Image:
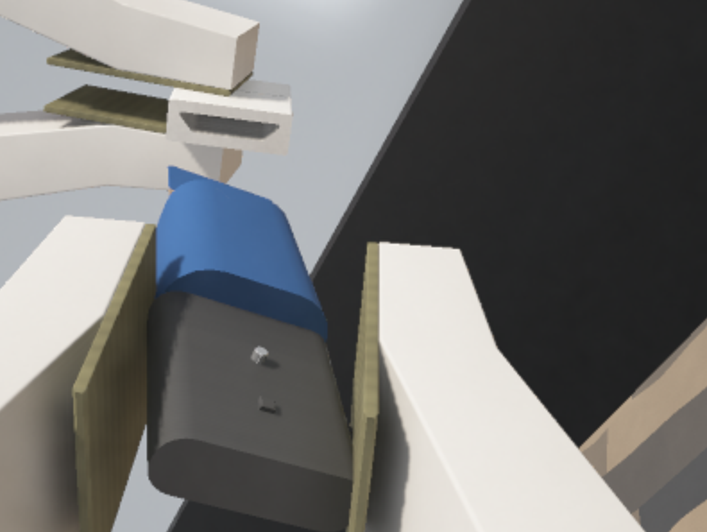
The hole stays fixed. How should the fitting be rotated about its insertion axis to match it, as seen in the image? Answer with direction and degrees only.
counterclockwise 15 degrees

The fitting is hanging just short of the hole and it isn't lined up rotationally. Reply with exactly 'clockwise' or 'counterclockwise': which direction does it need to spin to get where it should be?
counterclockwise

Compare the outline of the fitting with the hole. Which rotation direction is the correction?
Counterclockwise

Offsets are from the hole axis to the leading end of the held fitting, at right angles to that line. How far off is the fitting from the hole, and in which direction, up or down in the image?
2.6 mm down

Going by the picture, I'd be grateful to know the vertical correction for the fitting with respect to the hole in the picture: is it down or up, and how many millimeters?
Up, 2.6 mm

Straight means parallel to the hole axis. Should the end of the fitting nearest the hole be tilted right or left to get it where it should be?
right

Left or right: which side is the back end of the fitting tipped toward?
Right

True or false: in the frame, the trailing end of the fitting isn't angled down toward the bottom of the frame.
False

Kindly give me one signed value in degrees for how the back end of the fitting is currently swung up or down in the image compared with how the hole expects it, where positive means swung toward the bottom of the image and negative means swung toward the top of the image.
+9°

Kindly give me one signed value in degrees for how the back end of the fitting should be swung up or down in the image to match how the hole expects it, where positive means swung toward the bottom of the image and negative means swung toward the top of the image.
-9°
